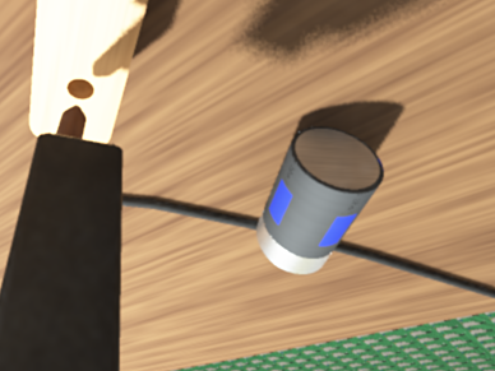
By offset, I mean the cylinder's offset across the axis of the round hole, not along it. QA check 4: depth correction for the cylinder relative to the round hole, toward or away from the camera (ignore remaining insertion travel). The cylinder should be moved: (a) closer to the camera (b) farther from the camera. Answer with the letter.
b

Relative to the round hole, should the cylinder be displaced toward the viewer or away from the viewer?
Away from the viewer
